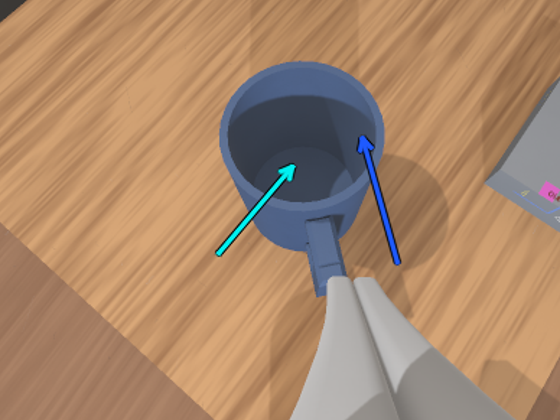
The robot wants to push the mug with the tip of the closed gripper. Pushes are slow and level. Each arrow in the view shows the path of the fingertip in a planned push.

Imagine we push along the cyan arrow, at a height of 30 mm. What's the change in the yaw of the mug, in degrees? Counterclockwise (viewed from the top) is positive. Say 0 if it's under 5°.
-35
